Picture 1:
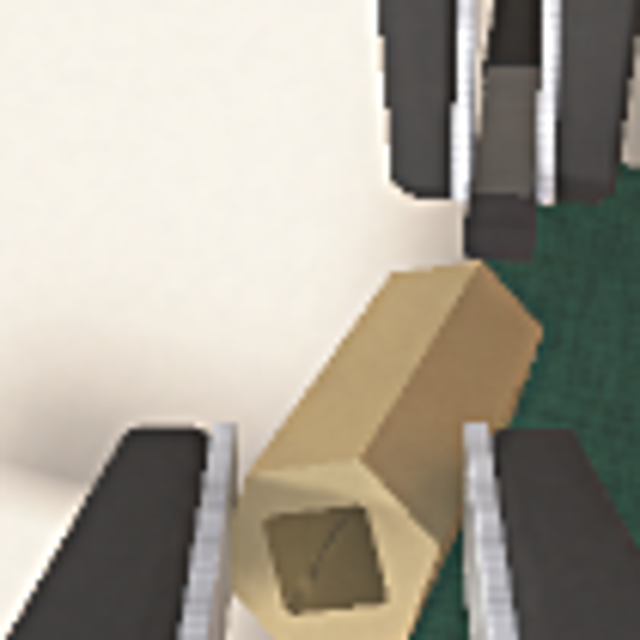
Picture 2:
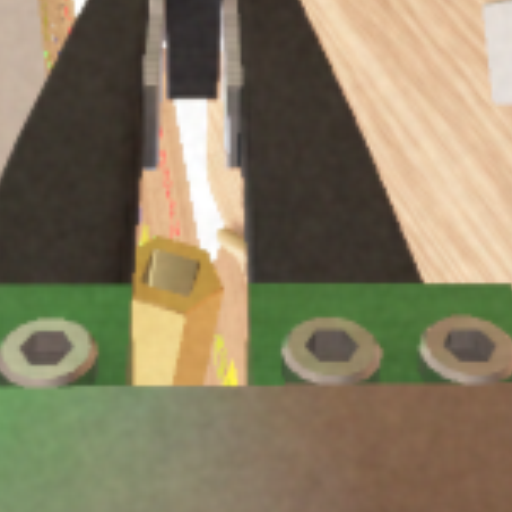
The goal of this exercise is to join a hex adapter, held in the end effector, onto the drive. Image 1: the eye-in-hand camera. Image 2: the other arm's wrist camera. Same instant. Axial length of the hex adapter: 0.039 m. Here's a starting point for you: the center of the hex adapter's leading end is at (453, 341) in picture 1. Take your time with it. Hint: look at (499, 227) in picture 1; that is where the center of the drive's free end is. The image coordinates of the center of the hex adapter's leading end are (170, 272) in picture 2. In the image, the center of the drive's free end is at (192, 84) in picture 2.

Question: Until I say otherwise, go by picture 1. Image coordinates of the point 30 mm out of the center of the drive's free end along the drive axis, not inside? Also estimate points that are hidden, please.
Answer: (486, 345)

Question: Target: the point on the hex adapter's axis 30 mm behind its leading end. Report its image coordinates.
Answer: (361, 499)

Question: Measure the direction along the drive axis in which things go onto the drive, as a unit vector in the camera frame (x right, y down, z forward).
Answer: [0.02, -0.27, 0.96]

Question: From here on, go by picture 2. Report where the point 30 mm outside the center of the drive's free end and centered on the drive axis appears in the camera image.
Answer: (190, 277)

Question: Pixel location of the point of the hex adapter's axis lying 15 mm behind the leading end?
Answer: (154, 358)

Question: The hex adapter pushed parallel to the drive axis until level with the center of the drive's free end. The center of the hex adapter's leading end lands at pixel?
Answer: (171, 84)

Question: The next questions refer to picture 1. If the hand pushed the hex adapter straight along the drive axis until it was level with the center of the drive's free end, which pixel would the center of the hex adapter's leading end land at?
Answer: (471, 227)

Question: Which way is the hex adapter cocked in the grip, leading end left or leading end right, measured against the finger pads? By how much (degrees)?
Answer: Right, 14 deg

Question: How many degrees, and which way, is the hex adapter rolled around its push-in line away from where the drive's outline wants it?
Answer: 13° counterclockwise.

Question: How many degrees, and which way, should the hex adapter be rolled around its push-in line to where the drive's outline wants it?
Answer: 13° clockwise.

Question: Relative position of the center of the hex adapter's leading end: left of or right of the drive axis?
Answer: Left

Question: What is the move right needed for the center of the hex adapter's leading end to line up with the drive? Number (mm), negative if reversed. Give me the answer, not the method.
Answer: 2.5

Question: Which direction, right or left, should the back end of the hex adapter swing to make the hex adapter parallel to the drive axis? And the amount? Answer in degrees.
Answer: Right, 8 deg

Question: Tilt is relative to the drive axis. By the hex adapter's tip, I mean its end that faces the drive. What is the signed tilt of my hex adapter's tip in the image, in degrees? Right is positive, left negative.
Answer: 8°
